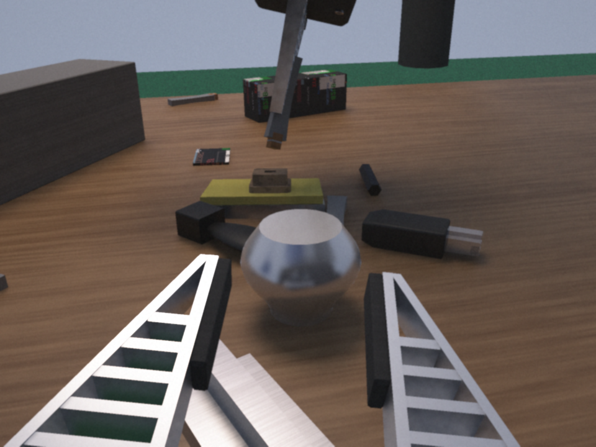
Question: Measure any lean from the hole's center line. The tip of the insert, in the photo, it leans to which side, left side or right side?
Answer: left

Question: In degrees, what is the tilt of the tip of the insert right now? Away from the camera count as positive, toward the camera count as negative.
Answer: -15°

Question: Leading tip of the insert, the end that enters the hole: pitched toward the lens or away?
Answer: Toward the lens

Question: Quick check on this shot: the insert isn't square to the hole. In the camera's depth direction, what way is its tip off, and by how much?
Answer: Toward the camera, 15°

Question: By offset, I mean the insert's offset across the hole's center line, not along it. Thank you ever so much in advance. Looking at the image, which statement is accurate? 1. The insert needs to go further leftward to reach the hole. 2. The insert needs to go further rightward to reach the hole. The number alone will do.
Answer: 1

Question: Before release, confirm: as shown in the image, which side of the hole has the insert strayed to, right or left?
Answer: Right

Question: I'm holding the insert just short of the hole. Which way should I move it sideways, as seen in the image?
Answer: Left.
